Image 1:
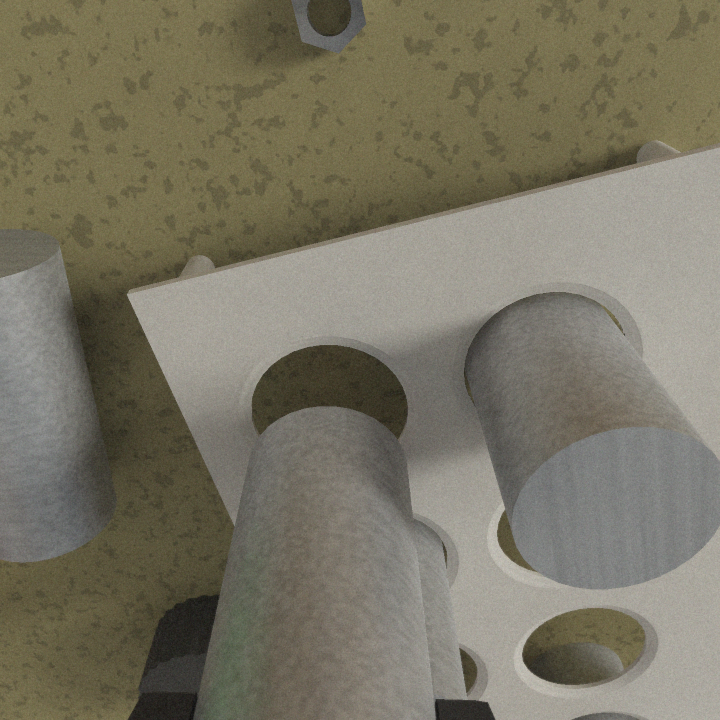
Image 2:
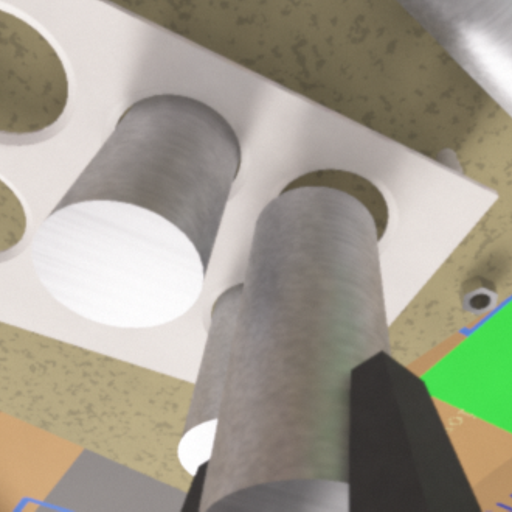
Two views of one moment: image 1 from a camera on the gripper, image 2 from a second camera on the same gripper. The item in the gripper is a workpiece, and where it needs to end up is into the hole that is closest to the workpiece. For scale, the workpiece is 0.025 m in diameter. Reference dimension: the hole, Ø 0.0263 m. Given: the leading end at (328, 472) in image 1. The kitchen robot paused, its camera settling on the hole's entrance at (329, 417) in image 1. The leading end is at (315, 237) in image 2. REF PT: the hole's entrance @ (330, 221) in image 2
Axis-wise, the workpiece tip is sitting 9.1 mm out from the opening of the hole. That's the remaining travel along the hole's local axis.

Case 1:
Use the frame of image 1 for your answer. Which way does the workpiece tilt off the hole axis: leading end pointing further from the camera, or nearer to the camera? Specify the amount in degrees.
0°
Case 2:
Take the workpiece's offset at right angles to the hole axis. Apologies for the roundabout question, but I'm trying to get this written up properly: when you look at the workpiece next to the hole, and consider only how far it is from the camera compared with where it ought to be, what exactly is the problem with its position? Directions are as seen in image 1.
It's too far from the camera
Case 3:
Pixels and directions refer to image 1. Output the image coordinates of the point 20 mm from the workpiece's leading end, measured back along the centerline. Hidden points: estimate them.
(323, 569)
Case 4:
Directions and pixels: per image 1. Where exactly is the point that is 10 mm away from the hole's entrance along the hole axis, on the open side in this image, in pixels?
(327, 454)
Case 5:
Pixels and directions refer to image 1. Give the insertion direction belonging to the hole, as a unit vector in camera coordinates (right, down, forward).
[-0.01, -0.49, 0.87]
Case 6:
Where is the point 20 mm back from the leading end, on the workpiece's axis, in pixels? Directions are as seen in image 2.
(312, 313)
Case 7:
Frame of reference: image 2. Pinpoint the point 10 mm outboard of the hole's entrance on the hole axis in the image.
(330, 251)
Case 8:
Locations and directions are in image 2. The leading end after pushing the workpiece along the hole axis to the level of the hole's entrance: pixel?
(316, 210)
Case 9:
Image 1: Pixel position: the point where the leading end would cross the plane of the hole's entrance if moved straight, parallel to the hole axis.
(329, 438)
